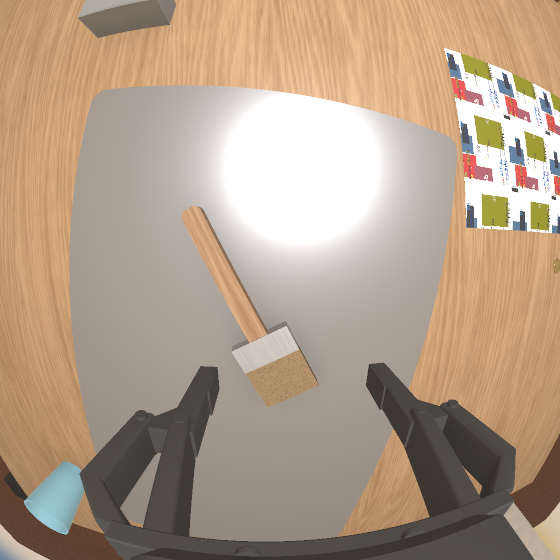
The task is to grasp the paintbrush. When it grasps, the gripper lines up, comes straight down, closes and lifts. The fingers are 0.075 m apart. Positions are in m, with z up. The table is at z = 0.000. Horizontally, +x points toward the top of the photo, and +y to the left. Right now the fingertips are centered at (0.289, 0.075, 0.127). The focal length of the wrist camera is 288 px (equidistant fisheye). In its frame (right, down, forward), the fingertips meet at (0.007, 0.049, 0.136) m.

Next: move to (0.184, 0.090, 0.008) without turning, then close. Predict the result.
A finger catches its edge, and pushes it aside.

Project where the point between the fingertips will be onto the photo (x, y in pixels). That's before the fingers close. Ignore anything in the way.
(267, 406)

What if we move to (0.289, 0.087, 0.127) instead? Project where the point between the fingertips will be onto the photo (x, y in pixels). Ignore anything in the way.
(268, 379)

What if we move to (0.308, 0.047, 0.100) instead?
(339, 322)
